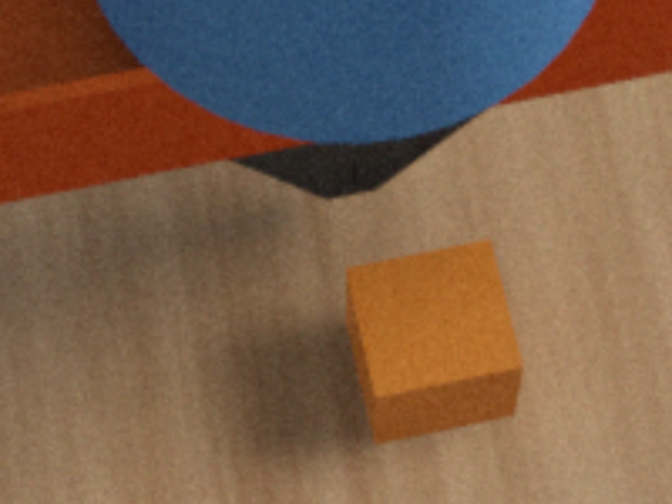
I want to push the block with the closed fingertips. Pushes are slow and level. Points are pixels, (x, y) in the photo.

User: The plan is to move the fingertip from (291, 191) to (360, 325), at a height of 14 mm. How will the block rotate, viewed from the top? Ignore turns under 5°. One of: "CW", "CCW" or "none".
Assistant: CCW
